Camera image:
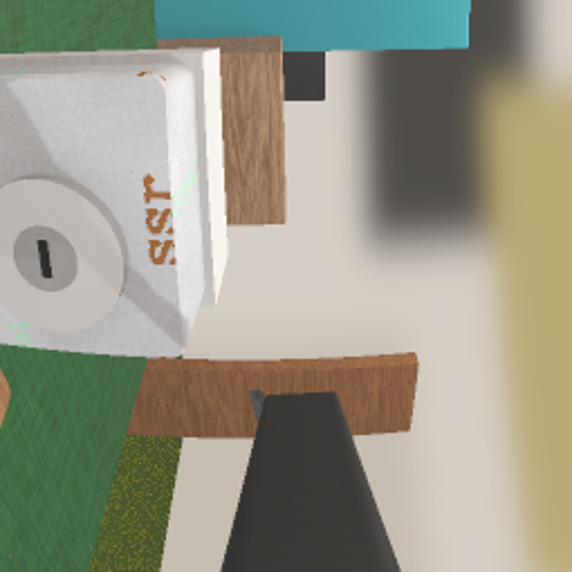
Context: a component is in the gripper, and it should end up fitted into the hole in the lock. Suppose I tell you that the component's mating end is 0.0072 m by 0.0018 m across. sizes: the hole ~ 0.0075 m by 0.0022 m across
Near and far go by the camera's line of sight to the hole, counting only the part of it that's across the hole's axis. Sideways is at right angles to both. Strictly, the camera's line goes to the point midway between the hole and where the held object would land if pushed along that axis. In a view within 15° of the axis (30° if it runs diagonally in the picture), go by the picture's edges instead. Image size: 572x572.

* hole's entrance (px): (44, 259)
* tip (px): (254, 394)
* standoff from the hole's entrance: 1.5 mm
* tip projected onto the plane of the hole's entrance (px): (254, 390)
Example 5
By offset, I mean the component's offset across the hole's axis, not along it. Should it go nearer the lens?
Yes
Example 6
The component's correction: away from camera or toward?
Toward the camera.
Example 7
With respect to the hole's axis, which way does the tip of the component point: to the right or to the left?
left
